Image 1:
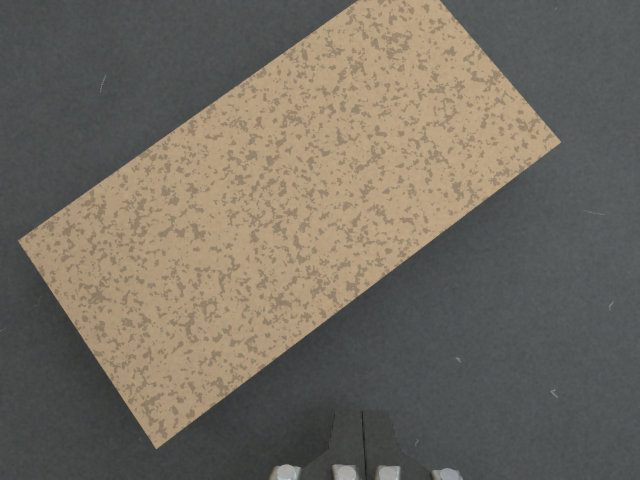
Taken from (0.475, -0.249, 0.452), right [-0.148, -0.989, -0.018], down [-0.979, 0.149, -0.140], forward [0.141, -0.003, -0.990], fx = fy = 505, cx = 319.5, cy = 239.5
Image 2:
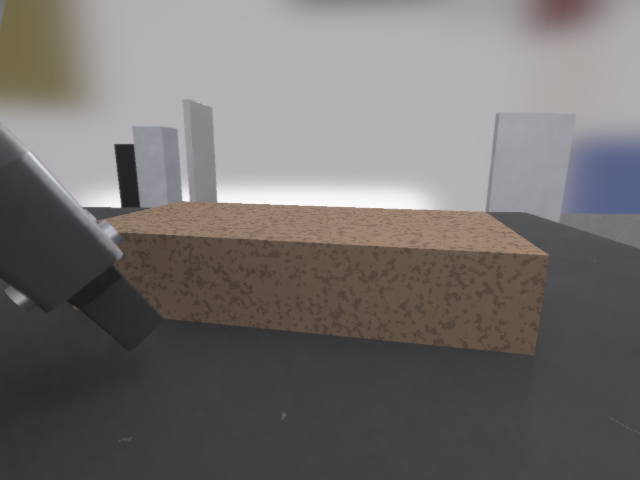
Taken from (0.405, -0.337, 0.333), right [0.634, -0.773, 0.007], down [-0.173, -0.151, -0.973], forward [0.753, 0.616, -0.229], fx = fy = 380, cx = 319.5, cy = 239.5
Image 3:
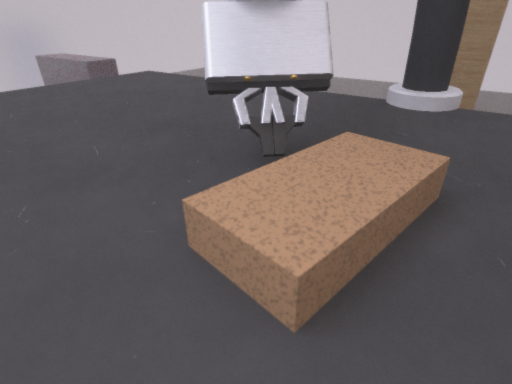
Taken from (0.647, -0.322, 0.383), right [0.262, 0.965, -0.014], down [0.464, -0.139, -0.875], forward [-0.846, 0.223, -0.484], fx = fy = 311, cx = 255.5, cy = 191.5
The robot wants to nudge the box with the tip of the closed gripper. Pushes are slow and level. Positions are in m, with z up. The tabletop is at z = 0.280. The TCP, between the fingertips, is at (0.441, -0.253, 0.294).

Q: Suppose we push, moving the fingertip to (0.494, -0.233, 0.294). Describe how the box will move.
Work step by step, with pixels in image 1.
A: The push goes from (361, 422) to (269, 259).
In image 1, it goes mostly up.
The center of mass is at (294, 201).
The push's line passes left of the center of mass.
Pushing up, left of the center of mass, turns it clockwise.
Answer: It slides, and turns clockwise by about 15° (seen from above).
